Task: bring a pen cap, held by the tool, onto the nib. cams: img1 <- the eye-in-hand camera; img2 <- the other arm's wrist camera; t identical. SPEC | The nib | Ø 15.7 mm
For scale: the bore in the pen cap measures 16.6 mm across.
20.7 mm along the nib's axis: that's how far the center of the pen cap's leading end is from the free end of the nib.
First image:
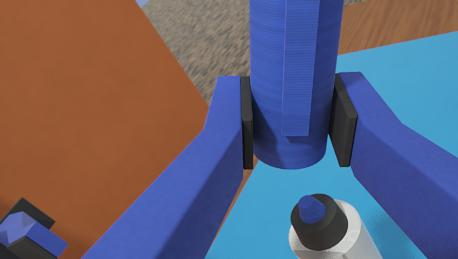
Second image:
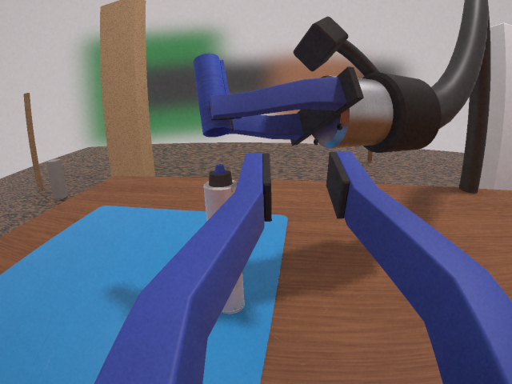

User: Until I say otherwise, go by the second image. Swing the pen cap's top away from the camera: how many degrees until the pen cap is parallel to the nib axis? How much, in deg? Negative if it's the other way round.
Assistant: -26
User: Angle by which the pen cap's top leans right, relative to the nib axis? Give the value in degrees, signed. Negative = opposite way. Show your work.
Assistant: Leading end at (217, 132)
50 mm back along its center line: (207, 66)
If it were straight, that would be at (214, 54)
The difference has a component of 8.0 px left
At about 1.52 px/mm, that's 8.0 / 1.52 = 5.3 mm
Its top leans asin(5.3 / 50) = 6° that way, so its leading end points right
So: -6
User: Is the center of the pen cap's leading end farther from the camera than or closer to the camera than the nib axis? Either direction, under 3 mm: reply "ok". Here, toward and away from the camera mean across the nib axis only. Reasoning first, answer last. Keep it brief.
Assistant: The second image: leading end at (217, 132), nib at (219, 165)
The first image: leading end at (288, 146), nib at (305, 201)
Let g be the gap along the axis, d the offset away from the second image's camera, and s the offset to the right in the second image
s ≈ -0.2 mm
In the second image it looks 21.1 mm out along the axis: 0.97 g + 0.23 d = 21.1
In the first image it looks 3.7 mm across the axis (right is positive): 0.88 d - 0.47 s = 3.7
Solving: g = 20.8 mm, d = 4.1 mm
So: farther
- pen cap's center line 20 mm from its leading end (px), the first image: (291, 75)
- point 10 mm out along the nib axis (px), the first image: (291, 178)
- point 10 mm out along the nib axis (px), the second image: (218, 149)
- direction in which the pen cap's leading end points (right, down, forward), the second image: [0.19, 0.98, -0.11]
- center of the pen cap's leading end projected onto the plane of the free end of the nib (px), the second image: (219, 163)
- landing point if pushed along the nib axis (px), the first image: (319, 198)
